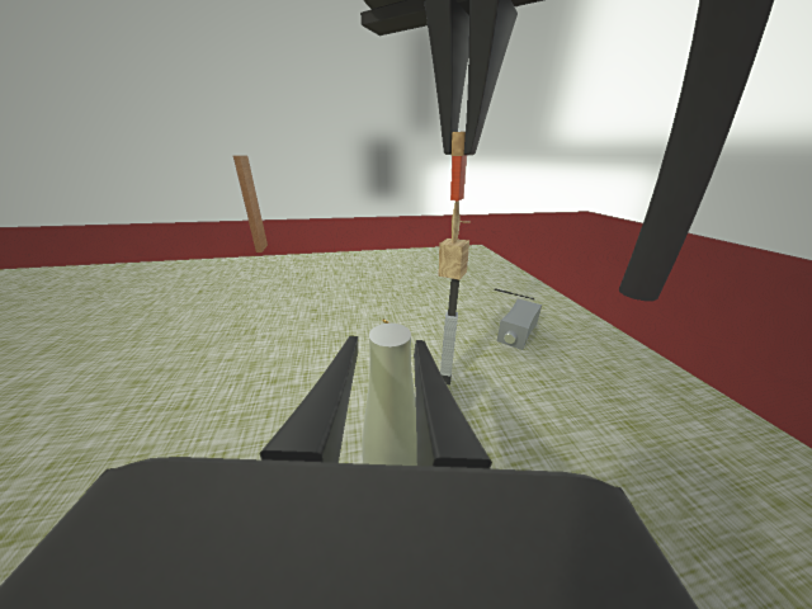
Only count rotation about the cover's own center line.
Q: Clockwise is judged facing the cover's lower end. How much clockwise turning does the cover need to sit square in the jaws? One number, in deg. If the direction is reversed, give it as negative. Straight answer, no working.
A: -2

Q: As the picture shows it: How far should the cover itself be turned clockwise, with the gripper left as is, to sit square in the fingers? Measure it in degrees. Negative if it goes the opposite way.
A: 2

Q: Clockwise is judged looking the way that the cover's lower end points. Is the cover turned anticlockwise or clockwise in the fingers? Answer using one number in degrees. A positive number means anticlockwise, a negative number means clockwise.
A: 2
